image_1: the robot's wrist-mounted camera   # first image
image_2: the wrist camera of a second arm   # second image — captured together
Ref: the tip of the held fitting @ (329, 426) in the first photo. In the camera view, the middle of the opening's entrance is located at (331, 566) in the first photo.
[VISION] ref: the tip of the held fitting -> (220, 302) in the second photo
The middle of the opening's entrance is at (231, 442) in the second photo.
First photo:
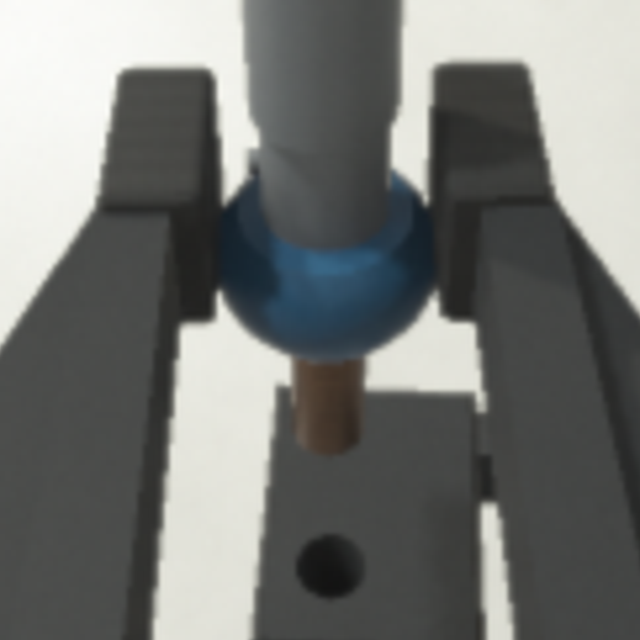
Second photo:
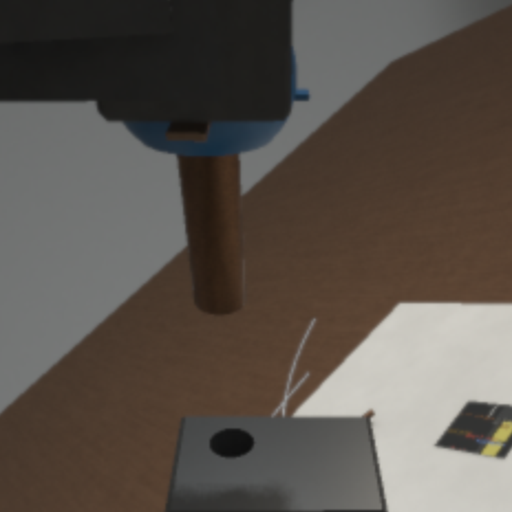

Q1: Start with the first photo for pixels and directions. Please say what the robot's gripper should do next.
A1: It's lined up and straight, so guide it straight in.
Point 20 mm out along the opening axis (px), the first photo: (329, 445)
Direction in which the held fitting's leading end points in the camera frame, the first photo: [0.01, 0.77, 0.63]
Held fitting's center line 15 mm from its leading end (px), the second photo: (209, 163)
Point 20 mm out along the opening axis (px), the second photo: (221, 322)
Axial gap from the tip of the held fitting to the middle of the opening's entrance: 23 mm
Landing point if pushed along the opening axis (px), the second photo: (232, 442)
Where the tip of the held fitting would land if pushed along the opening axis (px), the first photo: (331, 565)
